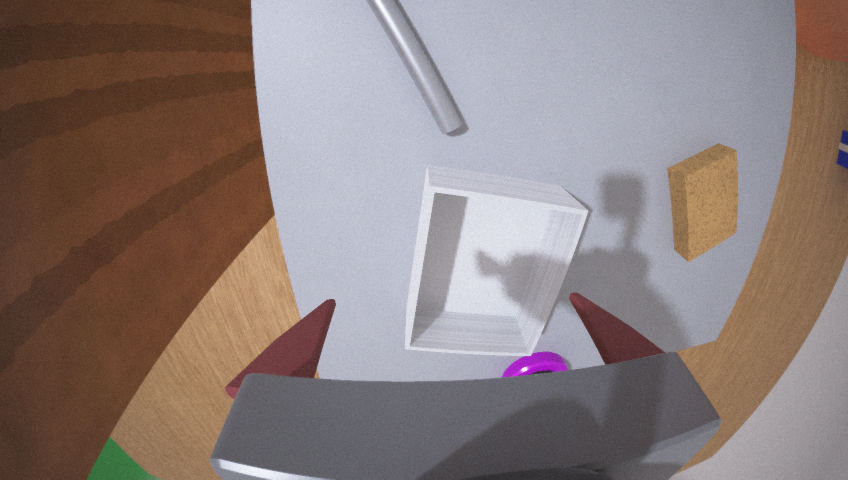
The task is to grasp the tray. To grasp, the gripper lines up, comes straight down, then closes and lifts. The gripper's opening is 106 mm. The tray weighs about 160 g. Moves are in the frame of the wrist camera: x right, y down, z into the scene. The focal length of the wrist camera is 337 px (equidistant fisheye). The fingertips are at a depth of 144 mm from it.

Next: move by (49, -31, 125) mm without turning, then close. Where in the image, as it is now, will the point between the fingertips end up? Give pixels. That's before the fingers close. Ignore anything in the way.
(502, 234)

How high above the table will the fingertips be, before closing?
38 mm

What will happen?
A finger hits the tray on the way in.

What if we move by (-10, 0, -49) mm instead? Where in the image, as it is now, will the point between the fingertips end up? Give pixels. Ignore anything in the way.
(439, 333)

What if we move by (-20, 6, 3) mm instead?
(410, 313)

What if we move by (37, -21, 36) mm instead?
(516, 250)

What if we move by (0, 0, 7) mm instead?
(455, 299)

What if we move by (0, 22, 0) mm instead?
(455, 348)

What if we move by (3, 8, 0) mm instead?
(462, 318)

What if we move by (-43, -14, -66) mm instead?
(305, 293)
